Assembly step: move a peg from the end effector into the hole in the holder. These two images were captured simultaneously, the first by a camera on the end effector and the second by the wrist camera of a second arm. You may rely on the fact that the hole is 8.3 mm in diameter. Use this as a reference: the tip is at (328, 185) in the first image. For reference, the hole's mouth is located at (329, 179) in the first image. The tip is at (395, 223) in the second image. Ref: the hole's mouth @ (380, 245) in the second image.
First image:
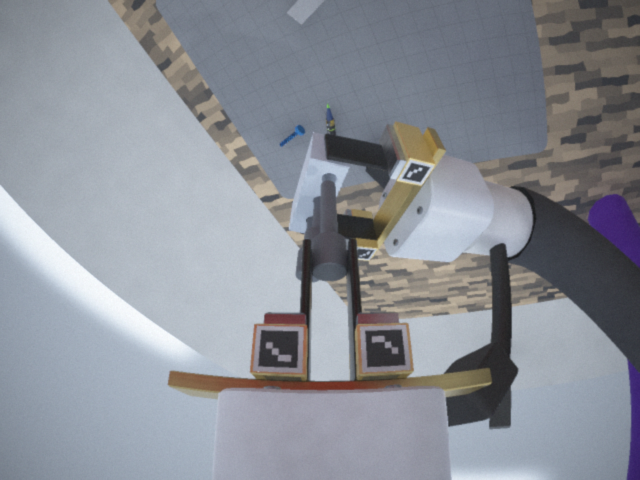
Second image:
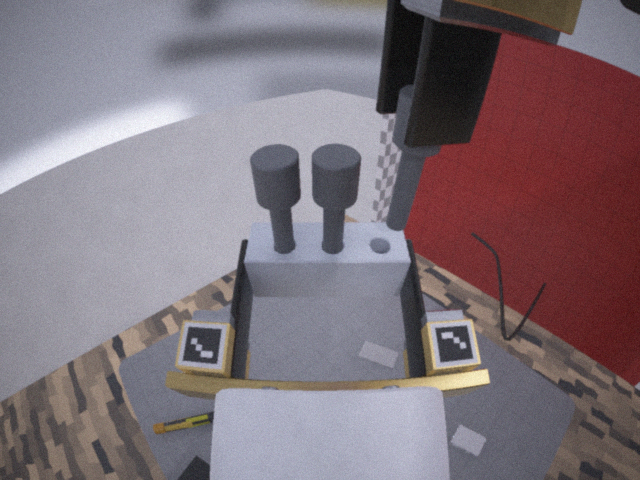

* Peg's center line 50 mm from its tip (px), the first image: (329, 270)
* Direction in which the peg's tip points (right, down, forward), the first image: [0.00, -0.80, 0.59]
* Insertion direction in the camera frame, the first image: [0.05, -0.80, 0.59]
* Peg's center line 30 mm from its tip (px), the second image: (413, 157)
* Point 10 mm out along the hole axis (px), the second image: (384, 227)
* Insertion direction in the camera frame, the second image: [0.00, 0.67, 0.74]
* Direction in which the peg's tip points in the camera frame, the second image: [-0.01, 0.64, 0.77]
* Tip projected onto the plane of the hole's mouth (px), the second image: (391, 242)
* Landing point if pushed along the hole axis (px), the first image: (328, 172)

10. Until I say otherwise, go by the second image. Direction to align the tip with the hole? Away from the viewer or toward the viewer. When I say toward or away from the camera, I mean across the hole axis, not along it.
Toward

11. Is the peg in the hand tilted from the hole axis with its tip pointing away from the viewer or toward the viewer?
Away

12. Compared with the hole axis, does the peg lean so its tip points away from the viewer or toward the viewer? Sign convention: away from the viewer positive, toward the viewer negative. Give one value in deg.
2

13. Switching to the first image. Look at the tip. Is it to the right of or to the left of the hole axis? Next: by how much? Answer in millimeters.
Left, 0.3 mm

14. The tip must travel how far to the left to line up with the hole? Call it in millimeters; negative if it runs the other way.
-0.3

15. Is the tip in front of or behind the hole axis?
In front

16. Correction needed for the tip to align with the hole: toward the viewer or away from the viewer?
Away
